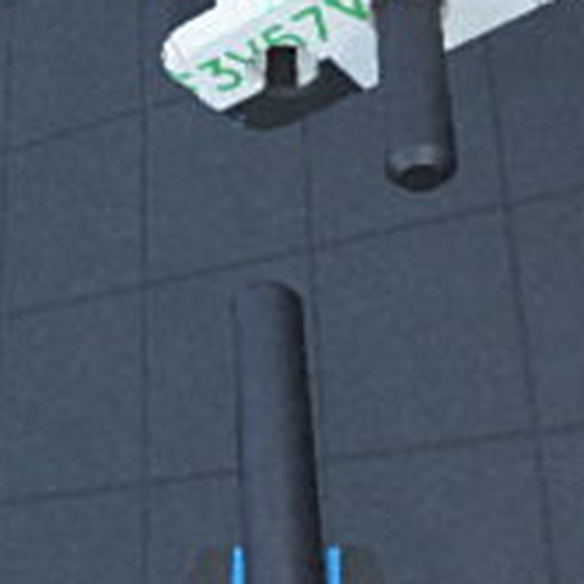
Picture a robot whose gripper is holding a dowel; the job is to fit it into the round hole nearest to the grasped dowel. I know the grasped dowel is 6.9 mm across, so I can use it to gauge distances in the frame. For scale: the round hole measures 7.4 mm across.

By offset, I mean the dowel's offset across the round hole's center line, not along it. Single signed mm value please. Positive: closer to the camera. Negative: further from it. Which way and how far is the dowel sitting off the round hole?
-2.1
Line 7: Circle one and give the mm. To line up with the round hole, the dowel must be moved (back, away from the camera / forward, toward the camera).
Forward, toward the camera, 2.1 mm
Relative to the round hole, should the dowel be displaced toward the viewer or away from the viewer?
Toward the viewer
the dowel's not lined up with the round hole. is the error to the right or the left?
to the left
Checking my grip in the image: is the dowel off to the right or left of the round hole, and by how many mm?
Left, 1.8 mm
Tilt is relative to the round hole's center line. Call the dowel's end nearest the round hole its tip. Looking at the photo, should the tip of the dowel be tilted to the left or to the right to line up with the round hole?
To the right.
